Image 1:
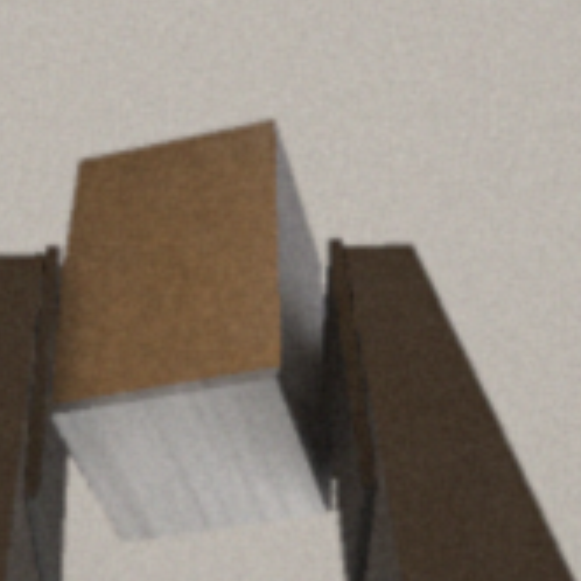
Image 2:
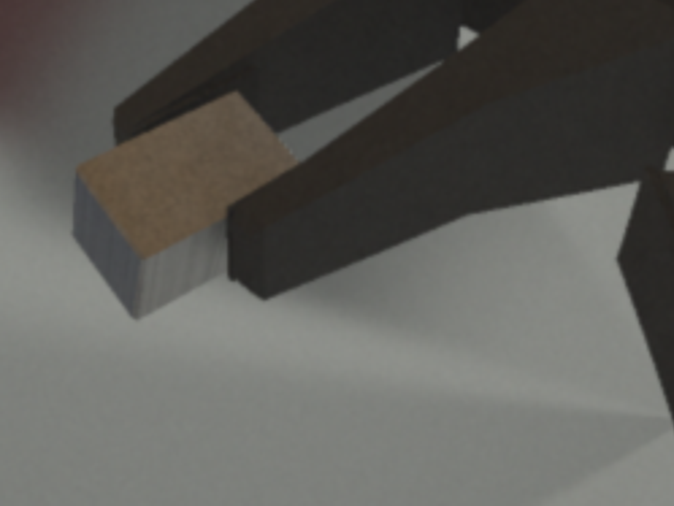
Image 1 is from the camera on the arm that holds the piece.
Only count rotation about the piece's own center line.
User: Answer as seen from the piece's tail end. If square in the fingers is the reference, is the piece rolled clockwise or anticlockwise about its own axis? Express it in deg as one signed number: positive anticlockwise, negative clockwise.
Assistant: 15
